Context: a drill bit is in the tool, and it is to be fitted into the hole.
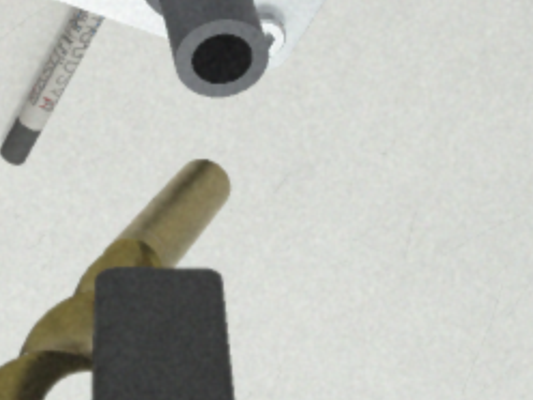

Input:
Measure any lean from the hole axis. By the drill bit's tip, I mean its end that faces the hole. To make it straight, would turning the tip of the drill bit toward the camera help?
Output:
Yes

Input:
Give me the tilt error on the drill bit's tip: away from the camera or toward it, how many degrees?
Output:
Away from the camera, 29°

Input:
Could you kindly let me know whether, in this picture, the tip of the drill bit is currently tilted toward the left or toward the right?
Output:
The tip is tilted toward the right.

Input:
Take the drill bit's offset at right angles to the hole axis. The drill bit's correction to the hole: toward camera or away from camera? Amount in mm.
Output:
Toward camera, 2.4 mm.

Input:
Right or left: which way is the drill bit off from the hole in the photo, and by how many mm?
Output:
Left, 5.3 mm

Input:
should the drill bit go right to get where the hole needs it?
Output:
yes

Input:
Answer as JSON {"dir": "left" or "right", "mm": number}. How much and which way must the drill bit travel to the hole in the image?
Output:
{"dir": "right", "mm": 5.3}
